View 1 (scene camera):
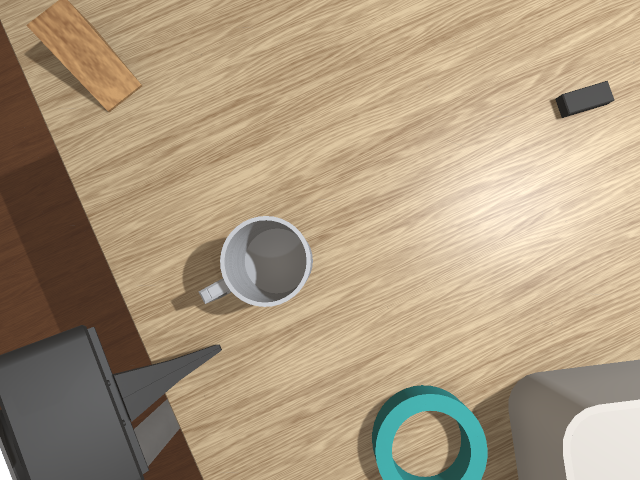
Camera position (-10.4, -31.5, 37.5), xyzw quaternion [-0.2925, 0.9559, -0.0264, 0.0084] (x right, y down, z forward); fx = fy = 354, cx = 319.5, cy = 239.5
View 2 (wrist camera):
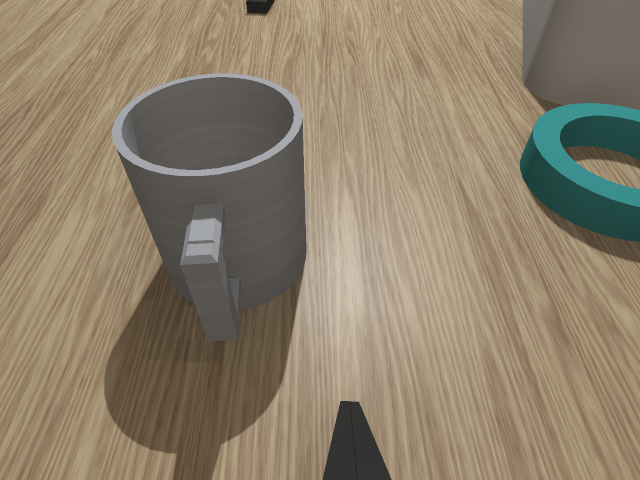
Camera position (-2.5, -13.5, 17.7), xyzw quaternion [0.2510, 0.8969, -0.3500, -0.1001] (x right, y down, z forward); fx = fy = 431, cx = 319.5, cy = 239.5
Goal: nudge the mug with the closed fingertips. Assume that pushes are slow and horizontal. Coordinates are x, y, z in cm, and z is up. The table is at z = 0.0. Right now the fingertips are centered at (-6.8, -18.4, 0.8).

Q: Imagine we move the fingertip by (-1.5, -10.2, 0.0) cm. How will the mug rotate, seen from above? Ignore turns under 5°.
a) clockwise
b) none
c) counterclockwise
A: c

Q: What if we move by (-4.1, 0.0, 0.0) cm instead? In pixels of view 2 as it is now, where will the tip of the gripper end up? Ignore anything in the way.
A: (429, 361)
